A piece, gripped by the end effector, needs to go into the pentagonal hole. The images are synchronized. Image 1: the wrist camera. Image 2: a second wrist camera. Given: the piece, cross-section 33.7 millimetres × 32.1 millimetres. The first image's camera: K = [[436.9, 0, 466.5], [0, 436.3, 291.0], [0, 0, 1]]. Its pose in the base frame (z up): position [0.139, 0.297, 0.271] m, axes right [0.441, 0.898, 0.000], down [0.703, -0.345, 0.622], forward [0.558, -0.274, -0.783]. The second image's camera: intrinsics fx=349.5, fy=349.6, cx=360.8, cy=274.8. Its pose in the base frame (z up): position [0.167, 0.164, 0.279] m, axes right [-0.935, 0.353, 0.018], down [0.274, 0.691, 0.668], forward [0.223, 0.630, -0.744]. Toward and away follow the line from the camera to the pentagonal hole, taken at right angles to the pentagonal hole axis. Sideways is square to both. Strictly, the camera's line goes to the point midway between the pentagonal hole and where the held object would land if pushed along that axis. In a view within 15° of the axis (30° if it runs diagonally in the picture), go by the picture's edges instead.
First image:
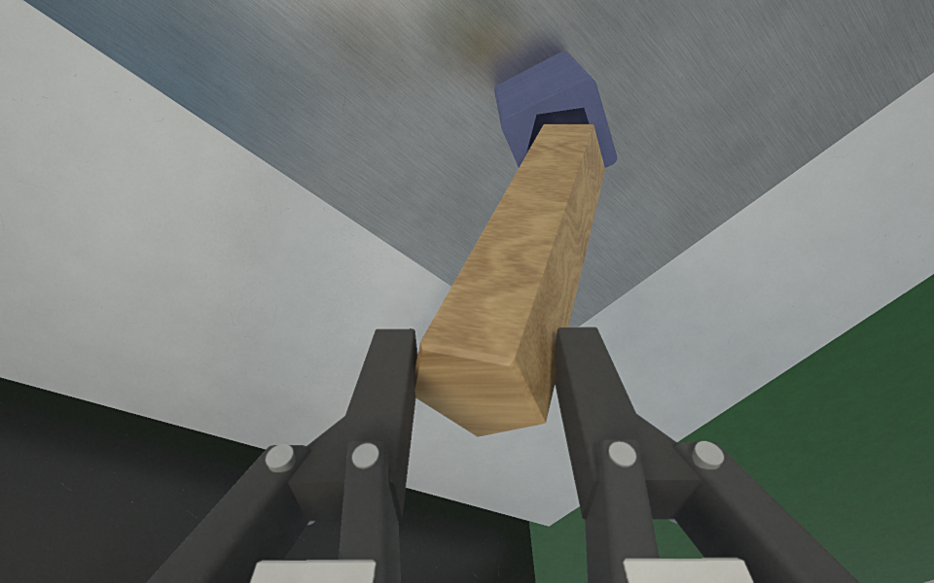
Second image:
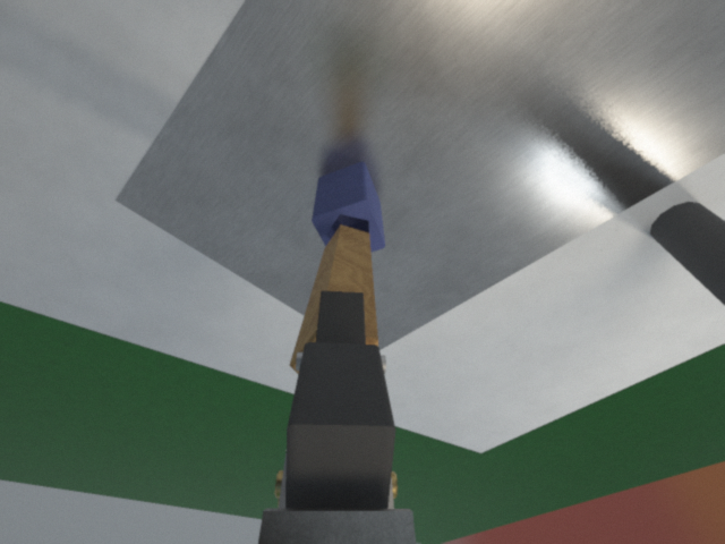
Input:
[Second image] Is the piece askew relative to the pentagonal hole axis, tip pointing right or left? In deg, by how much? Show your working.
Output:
Tip at (349, 247)
50 mm back along its center line: (346, 274)
If it were straight, that would be at (348, 297)
The difference has a component of 2.2 px left
At about 1.68 px/mm, that's 2.2 / 1.68 = 1.3 mm
Its rear end leans asin(1.3 / 50) = 1° that way, so its tip points right
Answer: 1° right

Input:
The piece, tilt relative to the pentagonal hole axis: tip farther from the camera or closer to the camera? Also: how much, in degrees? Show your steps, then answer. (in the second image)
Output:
Tip at (349, 247)
50 mm back along its center line: (346, 274)
If it were straight, that would be at (348, 297)
The difference has a component of 19.9 px closer to the camera
At about 1.21 px/mm, that's 19.9 / 1.21 = 16.4 mm
Its rear end leans asin(16.4 / 50) = 19° that way, so its tip points farther from the camera
Answer: 19° farther

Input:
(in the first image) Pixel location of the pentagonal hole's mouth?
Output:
(560, 142)

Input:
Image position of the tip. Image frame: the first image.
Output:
(567, 155)

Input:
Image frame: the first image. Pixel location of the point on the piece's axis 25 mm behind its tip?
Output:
(557, 180)

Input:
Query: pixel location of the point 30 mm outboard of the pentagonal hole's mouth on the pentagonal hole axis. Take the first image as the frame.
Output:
(572, 167)

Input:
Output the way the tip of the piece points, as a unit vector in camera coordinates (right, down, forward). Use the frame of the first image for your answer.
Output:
[0.32, -0.62, 0.71]

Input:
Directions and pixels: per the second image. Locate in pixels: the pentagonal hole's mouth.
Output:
(349, 233)

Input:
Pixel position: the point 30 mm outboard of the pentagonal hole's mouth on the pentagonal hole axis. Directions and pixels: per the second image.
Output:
(349, 259)

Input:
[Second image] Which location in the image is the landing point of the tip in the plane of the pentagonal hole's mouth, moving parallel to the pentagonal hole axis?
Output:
(349, 234)

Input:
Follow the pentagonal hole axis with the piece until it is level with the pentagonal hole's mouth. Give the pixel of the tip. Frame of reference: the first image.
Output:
(561, 142)
